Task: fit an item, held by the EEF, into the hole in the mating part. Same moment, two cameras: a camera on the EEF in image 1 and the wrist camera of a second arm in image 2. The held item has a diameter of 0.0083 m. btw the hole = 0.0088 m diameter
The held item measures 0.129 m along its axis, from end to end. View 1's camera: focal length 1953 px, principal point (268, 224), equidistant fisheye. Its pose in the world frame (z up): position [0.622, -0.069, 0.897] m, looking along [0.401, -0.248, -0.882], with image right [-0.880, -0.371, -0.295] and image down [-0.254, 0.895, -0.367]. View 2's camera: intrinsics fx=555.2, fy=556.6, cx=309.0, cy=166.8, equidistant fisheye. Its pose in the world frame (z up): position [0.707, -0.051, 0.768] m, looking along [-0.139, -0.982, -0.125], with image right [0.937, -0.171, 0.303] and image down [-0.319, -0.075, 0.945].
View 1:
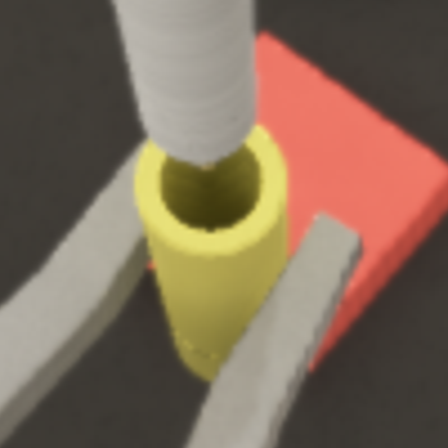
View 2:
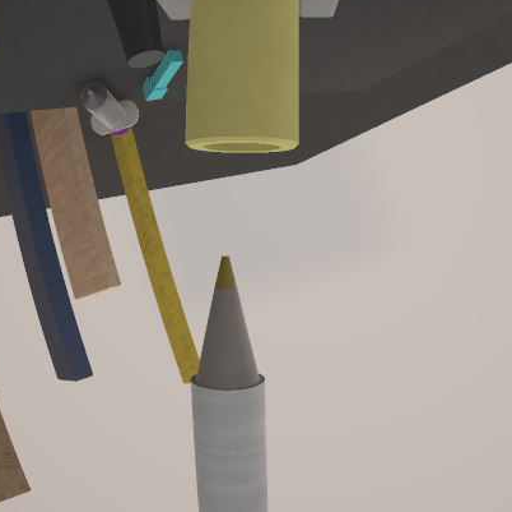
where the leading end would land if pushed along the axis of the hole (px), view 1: (214, 209)
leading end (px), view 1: (207, 166)
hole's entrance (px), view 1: (210, 181)
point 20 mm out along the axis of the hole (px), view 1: (199, 101)
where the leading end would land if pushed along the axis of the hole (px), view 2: (225, 145)
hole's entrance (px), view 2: (241, 147)
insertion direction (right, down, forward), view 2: [0.00, -1.00, 0.08]
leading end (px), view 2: (225, 256)
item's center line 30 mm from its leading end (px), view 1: (187, 21)
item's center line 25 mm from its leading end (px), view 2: (231, 466)
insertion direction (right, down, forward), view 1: [0.01, 0.27, 0.96]
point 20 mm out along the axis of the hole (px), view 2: (242, 324)
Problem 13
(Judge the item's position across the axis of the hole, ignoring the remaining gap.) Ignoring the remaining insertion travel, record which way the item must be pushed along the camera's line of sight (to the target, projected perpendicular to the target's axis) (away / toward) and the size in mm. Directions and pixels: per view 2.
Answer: Away, 1.7 mm
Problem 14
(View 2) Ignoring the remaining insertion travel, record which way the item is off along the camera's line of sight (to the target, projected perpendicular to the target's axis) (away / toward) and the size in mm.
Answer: Toward, 1.7 mm
